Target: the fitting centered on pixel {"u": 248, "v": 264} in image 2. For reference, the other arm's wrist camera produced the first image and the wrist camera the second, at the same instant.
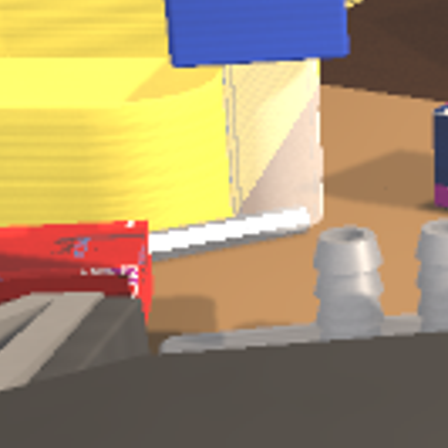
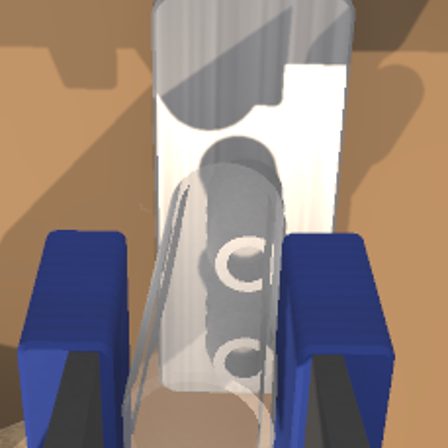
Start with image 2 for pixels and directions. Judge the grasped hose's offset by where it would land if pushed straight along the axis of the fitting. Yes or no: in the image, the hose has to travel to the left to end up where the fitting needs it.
No

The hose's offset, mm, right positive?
-3 mm

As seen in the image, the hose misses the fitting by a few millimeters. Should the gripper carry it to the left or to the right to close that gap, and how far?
To the right, 3 mm

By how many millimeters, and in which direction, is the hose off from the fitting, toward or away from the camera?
11 mm toward the camera

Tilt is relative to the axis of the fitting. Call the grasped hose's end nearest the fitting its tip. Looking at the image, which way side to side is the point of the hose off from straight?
Right

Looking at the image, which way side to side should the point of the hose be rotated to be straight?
Left

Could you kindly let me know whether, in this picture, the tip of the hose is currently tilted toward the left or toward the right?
The tip is tilted toward the right.
